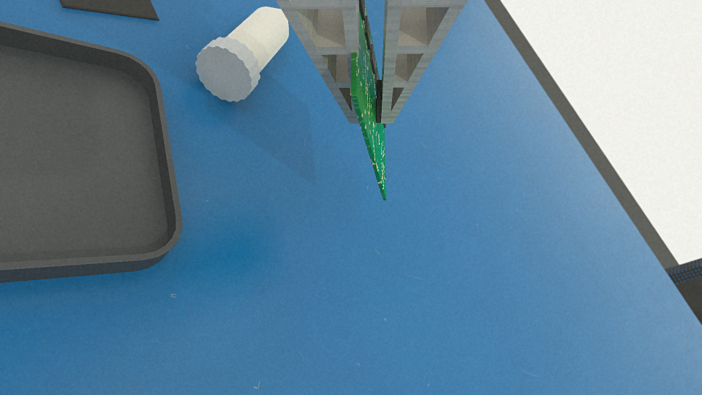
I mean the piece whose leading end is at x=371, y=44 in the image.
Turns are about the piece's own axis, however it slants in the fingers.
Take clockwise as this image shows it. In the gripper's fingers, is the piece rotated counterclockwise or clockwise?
counterclockwise
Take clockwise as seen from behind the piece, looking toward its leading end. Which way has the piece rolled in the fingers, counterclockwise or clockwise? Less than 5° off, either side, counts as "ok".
counterclockwise
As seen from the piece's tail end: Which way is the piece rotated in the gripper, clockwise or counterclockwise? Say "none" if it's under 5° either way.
counterclockwise
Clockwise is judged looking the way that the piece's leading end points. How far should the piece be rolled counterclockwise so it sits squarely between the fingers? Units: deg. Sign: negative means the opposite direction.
-8
